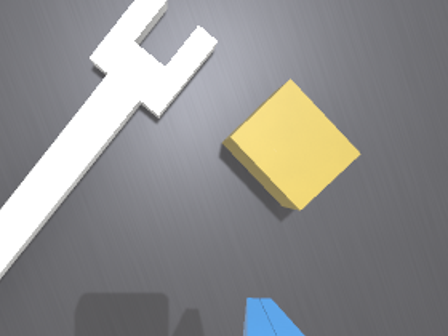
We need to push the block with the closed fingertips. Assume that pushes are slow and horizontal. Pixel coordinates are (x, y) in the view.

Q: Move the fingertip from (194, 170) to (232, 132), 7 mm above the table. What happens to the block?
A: It slides, and turns clockwise by about 15° (seen from above).
